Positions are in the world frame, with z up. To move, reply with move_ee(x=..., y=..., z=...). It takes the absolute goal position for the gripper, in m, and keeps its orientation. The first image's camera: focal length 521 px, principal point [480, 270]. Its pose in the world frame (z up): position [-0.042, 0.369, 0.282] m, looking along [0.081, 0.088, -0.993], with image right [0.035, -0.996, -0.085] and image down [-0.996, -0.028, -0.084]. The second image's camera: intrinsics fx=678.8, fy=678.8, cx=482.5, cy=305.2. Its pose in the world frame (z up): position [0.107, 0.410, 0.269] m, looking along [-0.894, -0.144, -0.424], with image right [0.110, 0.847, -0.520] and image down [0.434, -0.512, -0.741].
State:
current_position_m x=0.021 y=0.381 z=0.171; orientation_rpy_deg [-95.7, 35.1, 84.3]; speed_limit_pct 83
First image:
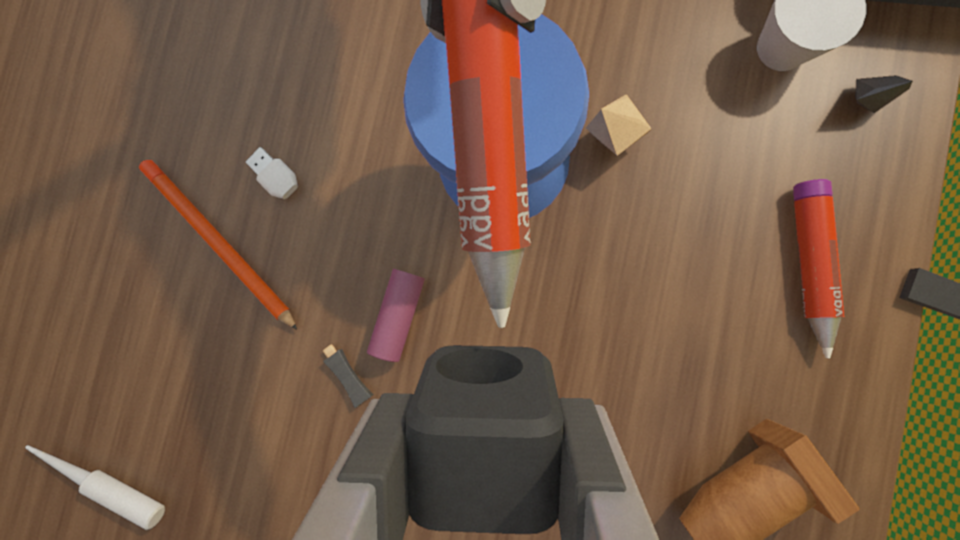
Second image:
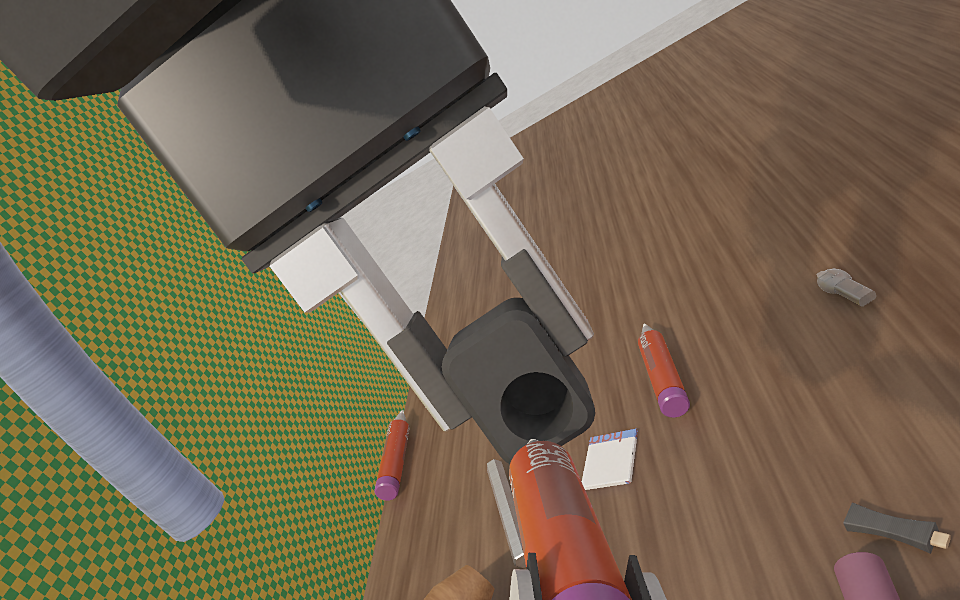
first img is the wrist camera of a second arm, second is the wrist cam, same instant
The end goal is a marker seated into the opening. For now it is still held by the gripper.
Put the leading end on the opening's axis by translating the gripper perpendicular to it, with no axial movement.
move_ee(x=0.019, y=0.386, z=0.176)
